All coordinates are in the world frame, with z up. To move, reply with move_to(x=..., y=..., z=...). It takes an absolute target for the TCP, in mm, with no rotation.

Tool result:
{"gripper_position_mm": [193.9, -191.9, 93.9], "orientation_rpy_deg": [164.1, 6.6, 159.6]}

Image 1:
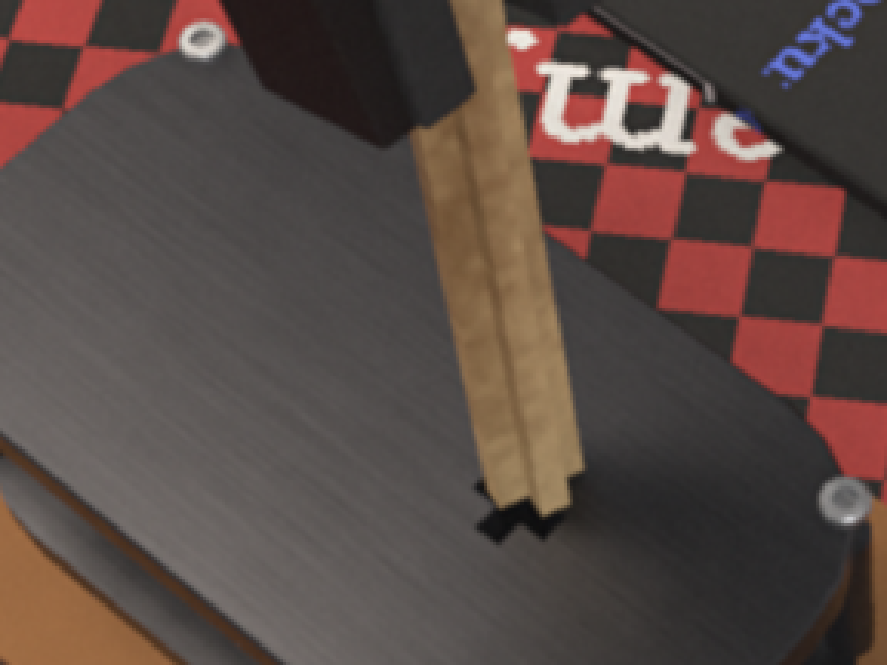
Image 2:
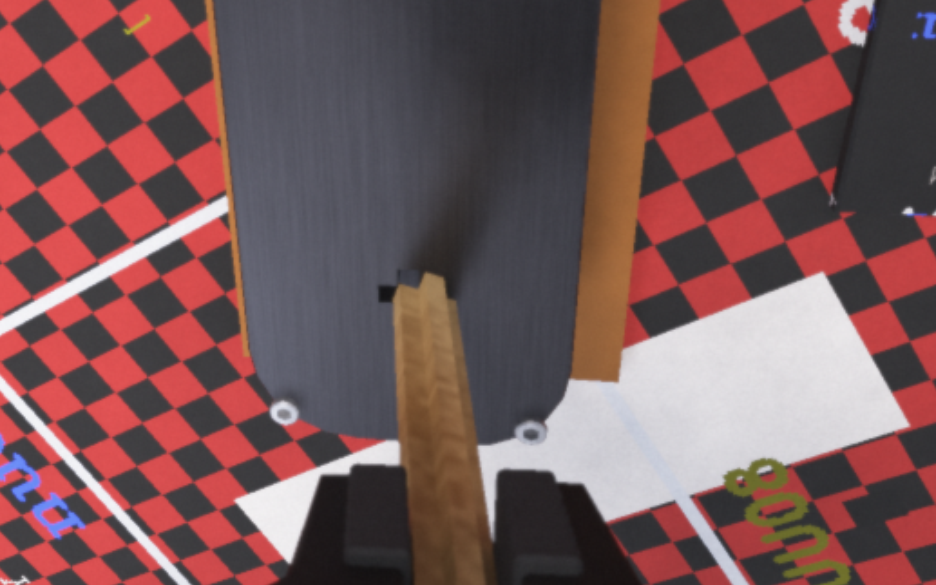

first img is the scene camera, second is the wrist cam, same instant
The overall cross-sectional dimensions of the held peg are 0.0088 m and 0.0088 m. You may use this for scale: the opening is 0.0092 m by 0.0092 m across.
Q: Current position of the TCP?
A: [193.9, -191.9, 93.9]
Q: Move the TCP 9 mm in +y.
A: move_to(x=193.9, y=-182.9, z=93.9)
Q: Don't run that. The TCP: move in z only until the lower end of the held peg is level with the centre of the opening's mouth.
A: move_to(x=193.9, y=-191.9, z=93.0)
